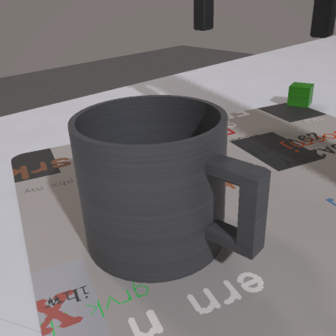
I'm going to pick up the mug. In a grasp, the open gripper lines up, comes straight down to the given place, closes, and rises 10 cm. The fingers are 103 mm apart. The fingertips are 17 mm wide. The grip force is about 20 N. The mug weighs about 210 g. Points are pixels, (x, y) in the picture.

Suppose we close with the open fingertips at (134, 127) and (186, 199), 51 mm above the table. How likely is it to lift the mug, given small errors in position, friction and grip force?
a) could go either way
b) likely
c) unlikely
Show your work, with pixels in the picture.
Way in: clear.
The fingers overlap it by 27 mm from their tips.
Width at the pads: 82 mm
Once gripped, the pads press on it head-on.
Weight: about 210 g
Center of mass: (160, 192), 2 mm horizontally from the middle of where it's gripped
The pads can hold that.
Answer: b
